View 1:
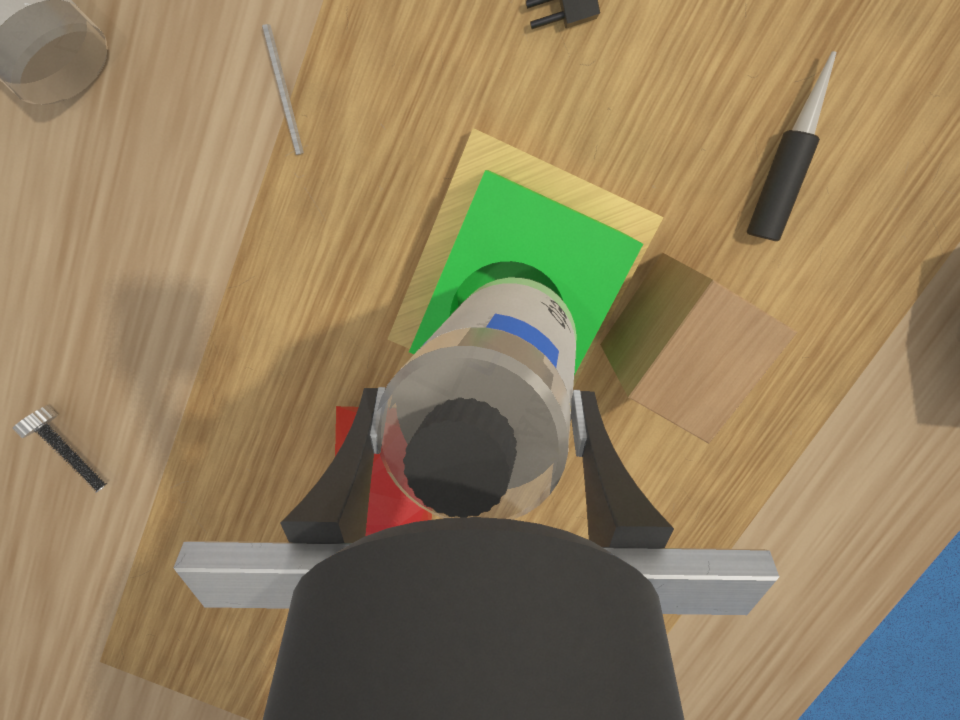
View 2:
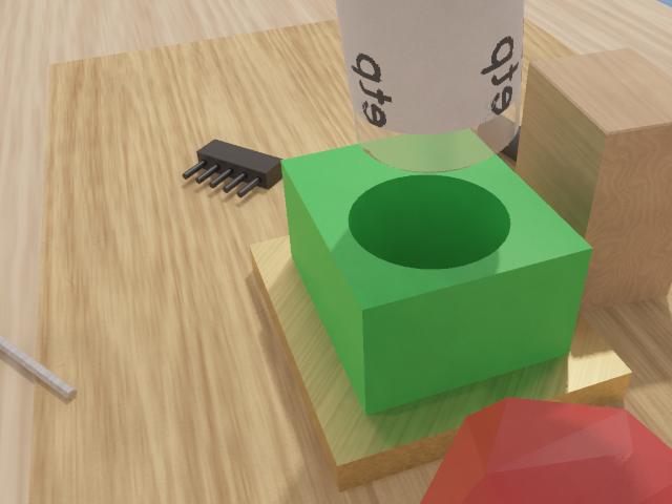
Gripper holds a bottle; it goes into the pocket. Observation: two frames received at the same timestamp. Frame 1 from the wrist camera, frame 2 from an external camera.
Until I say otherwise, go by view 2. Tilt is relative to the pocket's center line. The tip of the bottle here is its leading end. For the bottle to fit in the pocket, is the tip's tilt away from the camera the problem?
Yes
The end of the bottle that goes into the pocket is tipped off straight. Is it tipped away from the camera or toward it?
away
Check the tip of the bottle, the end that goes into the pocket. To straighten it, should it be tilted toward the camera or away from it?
Toward the camera
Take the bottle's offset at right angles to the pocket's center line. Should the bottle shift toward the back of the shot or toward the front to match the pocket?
Toward the front
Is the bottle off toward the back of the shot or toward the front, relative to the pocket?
Toward the back
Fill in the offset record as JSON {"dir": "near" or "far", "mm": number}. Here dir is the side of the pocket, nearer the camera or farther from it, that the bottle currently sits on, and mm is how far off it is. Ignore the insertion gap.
{"dir": "far", "mm": 2}
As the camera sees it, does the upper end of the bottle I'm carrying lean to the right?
No
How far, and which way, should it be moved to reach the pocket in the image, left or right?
1 mm left
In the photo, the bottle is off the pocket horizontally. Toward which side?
The right side
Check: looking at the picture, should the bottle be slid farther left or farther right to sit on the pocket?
Farther left
